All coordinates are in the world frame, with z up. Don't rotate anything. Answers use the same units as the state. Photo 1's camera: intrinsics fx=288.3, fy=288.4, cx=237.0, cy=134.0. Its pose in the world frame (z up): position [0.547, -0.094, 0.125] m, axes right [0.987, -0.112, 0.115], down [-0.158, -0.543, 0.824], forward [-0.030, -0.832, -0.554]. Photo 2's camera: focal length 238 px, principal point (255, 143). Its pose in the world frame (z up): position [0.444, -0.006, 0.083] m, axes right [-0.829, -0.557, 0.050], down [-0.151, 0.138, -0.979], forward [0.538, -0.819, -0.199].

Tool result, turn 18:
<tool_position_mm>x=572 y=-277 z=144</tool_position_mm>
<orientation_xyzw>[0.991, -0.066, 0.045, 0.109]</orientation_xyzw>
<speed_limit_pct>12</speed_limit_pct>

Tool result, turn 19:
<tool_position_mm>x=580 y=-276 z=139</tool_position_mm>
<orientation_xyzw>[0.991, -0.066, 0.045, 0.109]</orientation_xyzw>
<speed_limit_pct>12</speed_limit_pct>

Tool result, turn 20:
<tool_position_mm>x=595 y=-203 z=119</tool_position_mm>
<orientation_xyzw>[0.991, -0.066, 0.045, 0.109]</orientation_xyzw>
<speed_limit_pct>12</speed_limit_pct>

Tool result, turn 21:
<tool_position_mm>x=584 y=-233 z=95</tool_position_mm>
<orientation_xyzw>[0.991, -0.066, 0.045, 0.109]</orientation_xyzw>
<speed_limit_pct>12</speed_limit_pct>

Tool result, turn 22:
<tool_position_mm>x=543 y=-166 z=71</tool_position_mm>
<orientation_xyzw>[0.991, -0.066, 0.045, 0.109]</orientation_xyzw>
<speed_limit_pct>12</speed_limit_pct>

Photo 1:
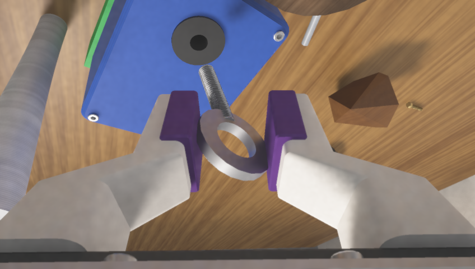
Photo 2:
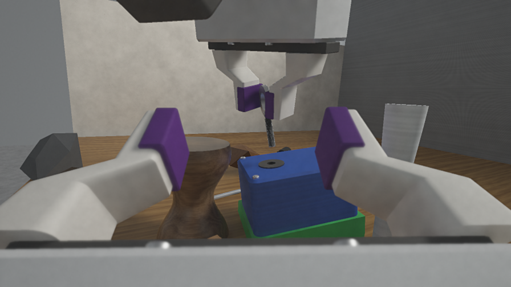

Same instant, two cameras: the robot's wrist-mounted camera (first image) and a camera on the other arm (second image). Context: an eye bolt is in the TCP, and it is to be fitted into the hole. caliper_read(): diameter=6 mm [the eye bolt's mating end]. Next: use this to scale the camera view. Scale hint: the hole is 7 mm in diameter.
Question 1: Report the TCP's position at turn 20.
x=595 y=-203 z=119
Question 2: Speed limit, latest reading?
12%
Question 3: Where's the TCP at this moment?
x=543 y=-166 z=71
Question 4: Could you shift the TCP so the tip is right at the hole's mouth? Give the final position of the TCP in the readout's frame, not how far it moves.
x=541 y=-163 z=58
